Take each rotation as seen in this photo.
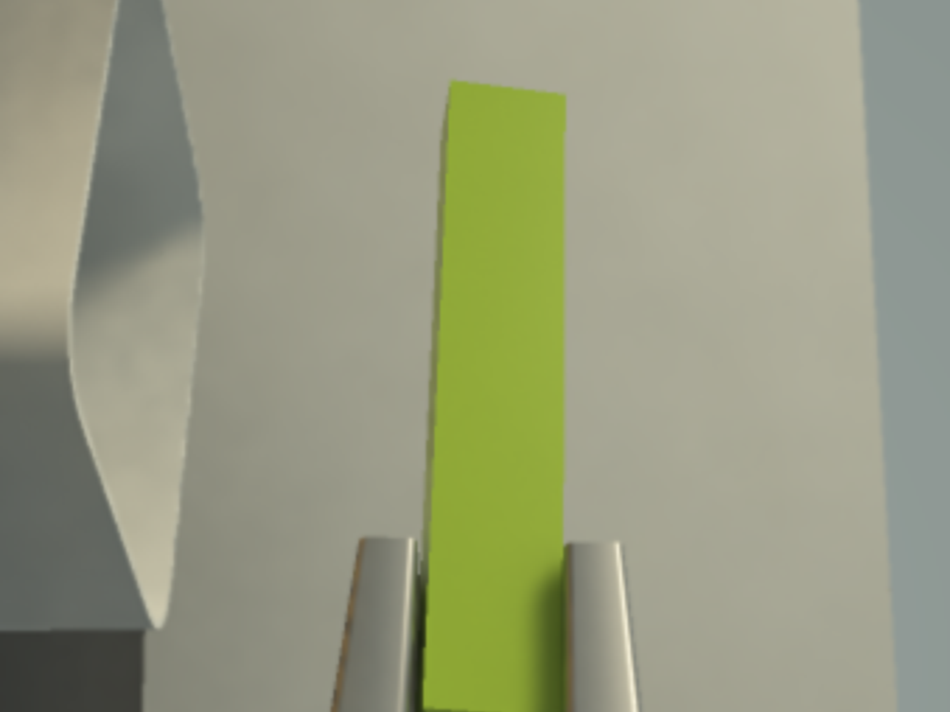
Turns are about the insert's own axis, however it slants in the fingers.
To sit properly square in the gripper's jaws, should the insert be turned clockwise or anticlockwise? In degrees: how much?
Anticlockwise, 8°
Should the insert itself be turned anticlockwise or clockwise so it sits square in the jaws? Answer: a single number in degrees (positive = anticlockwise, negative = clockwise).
8
